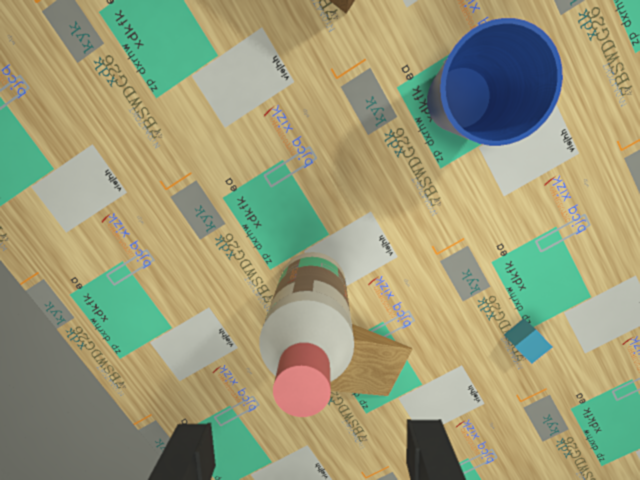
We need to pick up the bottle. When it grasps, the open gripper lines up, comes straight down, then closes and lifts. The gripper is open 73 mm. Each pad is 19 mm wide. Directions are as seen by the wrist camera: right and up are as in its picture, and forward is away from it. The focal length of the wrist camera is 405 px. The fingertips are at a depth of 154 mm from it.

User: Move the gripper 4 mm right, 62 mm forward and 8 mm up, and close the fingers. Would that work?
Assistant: Yes.

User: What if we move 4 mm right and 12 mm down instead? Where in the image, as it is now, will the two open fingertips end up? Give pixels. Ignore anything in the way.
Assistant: (225, 475) and (417, 473)

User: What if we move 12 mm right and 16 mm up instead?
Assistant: (246, 400) and (438, 397)

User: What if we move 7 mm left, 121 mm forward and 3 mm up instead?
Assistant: (250, 350) and (357, 348)

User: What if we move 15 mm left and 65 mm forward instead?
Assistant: (218, 383) and (352, 380)

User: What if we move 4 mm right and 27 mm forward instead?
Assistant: (238, 414) and (402, 411)

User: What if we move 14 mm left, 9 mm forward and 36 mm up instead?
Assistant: (184, 342) and (366, 338)

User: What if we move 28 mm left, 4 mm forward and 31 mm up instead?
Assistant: (145, 361) and (332, 357)
